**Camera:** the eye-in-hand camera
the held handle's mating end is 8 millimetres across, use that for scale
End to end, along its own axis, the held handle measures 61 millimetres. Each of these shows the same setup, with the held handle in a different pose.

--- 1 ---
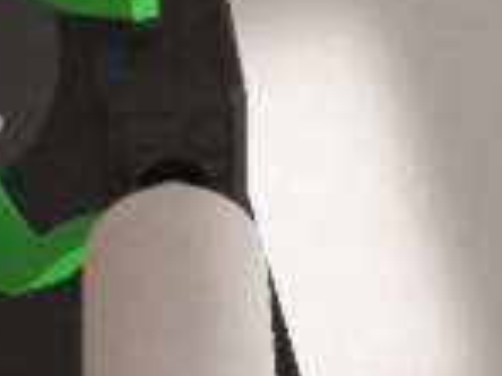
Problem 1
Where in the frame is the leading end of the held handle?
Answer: x=172, y=207
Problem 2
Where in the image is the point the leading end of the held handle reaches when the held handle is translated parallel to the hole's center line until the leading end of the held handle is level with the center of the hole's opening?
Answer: x=171, y=192
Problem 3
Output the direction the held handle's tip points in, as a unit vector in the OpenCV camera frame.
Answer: [-0.05, -0.35, 0.93]

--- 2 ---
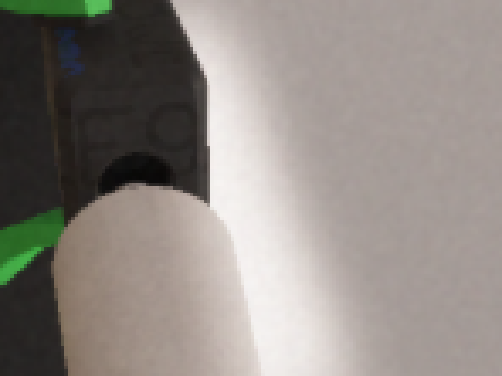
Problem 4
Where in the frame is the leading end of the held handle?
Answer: x=134, y=209
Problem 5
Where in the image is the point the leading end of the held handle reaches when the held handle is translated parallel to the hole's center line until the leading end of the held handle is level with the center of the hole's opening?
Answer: x=132, y=198
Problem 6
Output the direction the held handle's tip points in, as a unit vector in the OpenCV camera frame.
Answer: [-0.15, -0.35, 0.93]

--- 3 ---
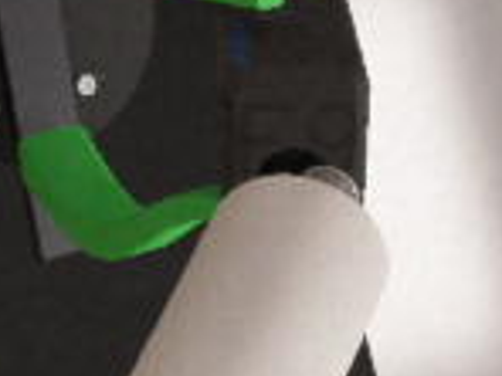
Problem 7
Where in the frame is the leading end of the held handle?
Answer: x=328, y=191
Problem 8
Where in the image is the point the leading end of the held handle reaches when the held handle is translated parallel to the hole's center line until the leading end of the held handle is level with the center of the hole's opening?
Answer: x=322, y=156
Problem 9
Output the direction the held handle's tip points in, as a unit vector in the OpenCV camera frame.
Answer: [0.33, -0.40, 0.86]

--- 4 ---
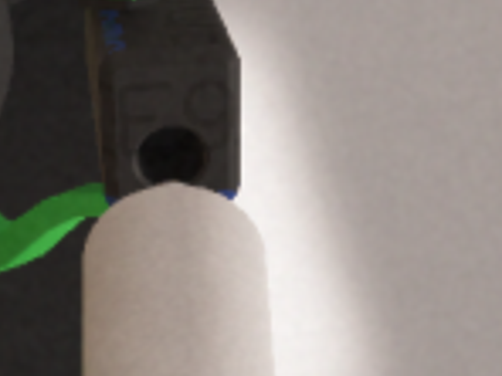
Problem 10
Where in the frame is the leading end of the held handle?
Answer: x=172, y=207
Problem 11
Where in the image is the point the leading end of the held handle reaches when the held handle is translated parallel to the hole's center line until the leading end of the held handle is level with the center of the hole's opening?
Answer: x=160, y=158
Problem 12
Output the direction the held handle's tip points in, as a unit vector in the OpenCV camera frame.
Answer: [-0.05, -0.35, 0.93]

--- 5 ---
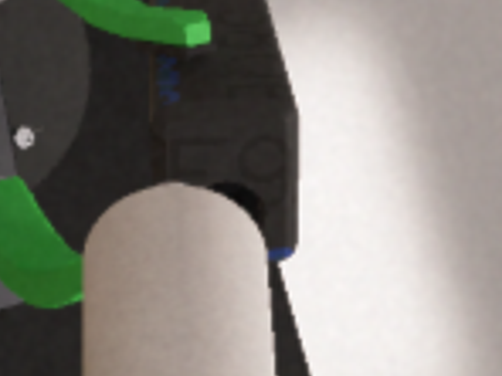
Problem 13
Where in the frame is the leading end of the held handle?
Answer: x=172, y=207
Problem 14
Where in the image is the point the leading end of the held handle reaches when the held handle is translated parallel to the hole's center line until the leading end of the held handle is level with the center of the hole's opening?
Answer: x=171, y=189
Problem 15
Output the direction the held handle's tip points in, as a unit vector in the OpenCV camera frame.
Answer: [-0.05, -0.35, 0.93]

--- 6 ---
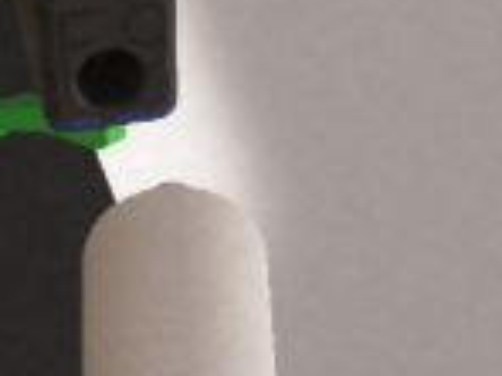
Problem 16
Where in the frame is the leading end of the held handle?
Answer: x=172, y=207
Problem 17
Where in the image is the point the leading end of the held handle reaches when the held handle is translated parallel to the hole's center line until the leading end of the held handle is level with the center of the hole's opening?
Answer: x=135, y=115
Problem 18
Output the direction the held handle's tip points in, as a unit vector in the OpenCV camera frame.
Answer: [-0.05, -0.35, 0.93]

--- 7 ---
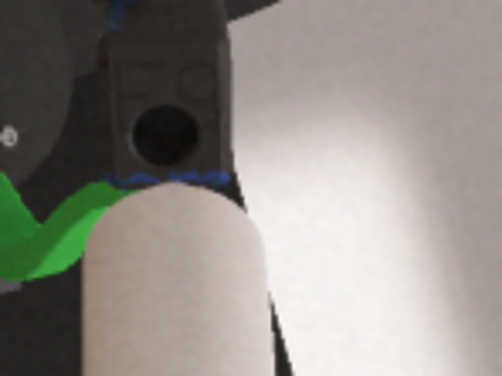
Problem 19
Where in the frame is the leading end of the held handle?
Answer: x=172, y=207
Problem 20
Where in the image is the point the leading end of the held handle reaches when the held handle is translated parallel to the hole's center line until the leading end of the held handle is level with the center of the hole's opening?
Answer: x=172, y=143
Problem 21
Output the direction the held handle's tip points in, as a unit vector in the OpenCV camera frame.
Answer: [-0.05, -0.35, 0.93]

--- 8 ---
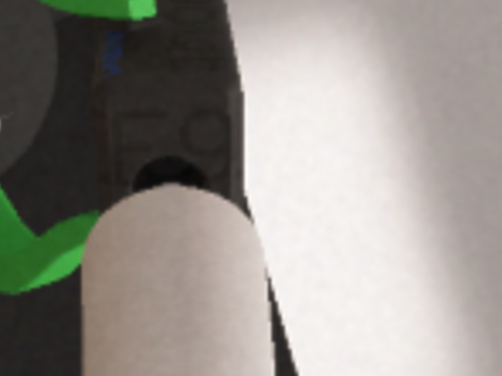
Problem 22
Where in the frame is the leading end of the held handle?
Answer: x=171, y=209
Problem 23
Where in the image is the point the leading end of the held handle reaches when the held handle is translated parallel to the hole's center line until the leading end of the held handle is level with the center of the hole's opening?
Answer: x=170, y=191
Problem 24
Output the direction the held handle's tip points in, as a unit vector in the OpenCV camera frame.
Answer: [-0.06, -0.34, 0.94]
